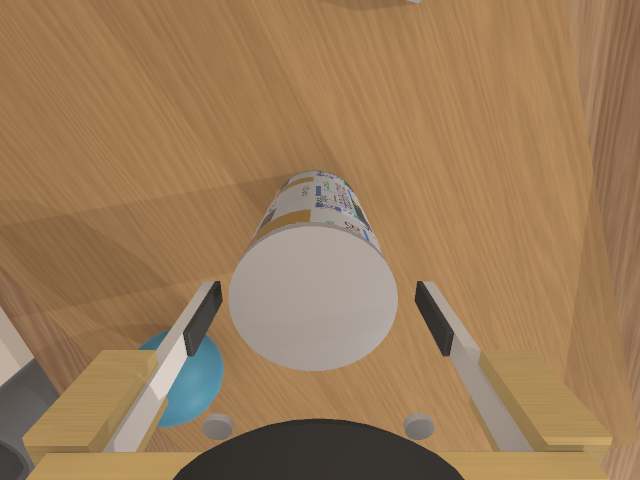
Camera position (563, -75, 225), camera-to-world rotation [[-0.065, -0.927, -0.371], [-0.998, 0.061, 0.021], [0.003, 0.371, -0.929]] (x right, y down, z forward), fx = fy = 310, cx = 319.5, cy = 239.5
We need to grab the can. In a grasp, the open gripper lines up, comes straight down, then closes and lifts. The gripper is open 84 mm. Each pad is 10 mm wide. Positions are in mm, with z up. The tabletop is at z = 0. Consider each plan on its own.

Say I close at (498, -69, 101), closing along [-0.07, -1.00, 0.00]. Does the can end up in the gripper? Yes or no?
Yes

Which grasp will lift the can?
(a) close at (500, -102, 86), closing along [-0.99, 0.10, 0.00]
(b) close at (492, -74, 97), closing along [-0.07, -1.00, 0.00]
(b)

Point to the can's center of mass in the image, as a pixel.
(315, 245)

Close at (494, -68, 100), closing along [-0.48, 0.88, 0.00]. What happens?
It's held firmly, and lifts cleanly.

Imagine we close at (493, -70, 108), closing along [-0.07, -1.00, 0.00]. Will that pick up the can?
Yes.

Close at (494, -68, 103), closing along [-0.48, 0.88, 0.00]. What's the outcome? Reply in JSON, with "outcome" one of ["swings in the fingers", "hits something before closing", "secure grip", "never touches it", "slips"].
{"outcome": "secure grip"}

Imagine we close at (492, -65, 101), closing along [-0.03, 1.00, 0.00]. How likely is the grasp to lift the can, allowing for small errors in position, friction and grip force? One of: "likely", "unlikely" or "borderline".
likely
